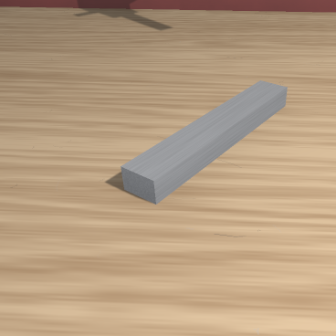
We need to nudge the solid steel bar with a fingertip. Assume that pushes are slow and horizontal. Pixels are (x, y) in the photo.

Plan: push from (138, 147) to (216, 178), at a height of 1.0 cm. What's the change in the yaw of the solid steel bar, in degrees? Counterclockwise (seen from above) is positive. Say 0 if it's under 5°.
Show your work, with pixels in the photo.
In the photo, it goes mostly right.
The center of mass is at (218, 130).
The push's line passes below the center of mass.
Pushing right, below the center of mass, turns it counterclockwise.
Answer: 30
